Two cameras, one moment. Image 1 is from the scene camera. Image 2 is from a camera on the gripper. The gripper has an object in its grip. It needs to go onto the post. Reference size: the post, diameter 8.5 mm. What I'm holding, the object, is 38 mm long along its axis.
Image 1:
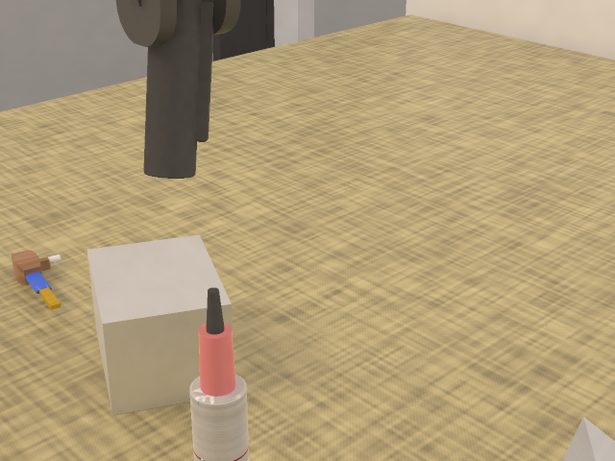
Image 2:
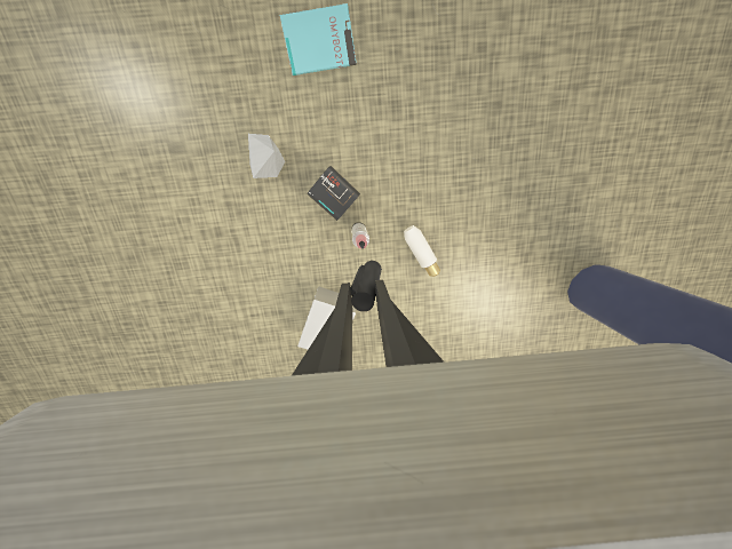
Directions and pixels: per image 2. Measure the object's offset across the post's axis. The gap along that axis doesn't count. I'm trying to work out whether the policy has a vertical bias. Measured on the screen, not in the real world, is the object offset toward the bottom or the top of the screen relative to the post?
Bottom

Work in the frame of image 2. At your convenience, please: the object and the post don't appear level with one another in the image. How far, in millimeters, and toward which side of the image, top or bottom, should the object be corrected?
Toward the top, 7.6 mm

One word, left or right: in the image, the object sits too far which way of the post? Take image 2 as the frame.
right

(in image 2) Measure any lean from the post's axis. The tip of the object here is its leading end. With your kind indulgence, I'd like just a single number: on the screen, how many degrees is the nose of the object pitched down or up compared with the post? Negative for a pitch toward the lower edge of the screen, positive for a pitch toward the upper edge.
+8°

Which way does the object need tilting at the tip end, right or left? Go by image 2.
Left
